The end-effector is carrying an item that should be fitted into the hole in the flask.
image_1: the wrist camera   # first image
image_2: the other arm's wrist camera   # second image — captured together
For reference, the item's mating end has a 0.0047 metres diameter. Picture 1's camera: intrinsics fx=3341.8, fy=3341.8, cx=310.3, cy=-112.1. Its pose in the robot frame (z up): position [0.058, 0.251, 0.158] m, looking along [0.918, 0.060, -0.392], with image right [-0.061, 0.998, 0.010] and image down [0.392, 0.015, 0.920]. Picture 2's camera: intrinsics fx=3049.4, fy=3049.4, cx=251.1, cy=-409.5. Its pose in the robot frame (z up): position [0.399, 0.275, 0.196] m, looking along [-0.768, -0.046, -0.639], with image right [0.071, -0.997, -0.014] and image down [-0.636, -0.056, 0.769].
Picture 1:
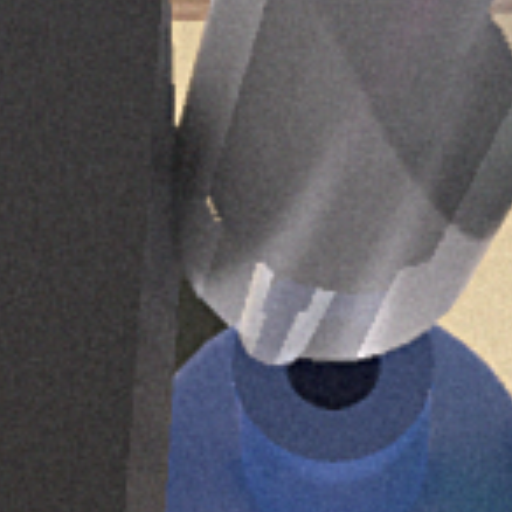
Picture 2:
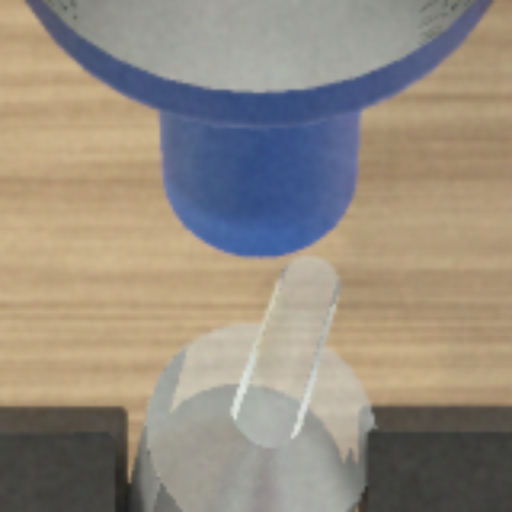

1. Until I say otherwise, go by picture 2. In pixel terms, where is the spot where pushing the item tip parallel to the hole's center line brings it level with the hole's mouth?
(312, 194)

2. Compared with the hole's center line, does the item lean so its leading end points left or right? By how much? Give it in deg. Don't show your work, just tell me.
8 degrees right

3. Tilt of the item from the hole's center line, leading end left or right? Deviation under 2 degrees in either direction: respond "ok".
right

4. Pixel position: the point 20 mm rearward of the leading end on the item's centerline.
(265, 420)

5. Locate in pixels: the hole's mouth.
(259, 167)

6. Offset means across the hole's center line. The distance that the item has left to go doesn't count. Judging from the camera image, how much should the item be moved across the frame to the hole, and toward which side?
3.1 mm toward the left

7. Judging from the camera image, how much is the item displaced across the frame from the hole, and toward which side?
3.1 mm toward the right

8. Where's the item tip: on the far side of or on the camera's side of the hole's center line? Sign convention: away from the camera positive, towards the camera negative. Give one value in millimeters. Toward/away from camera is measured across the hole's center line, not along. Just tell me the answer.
-1.6

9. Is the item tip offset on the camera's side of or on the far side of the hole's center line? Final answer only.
camera's side

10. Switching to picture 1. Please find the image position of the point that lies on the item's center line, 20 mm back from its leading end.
(322, 212)

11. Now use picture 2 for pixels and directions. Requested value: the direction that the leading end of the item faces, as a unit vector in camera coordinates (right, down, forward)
[0.13, -0.62, -0.77]

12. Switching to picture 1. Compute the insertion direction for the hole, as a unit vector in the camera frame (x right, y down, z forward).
[0.01, 0.41, 0.91]

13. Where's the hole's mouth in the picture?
(333, 363)

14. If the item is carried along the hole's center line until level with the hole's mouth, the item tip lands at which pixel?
(279, 391)

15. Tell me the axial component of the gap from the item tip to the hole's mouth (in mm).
11.8

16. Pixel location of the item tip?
(274, 330)

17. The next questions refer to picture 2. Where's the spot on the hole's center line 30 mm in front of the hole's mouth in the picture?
(260, 382)

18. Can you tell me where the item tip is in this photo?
(309, 284)
